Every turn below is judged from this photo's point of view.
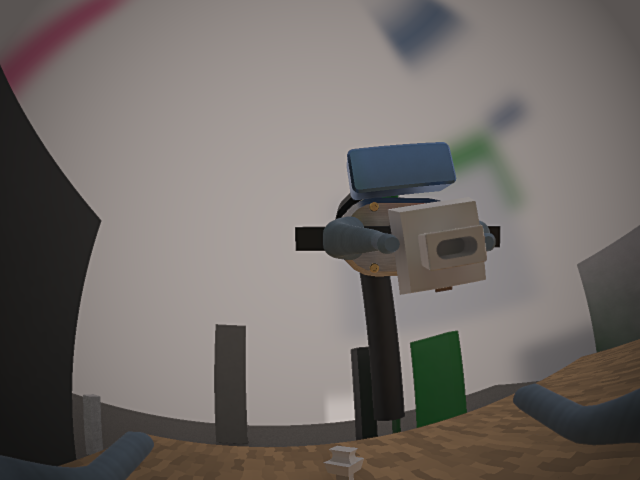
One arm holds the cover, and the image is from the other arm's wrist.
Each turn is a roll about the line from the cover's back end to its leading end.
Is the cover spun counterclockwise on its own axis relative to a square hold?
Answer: yes
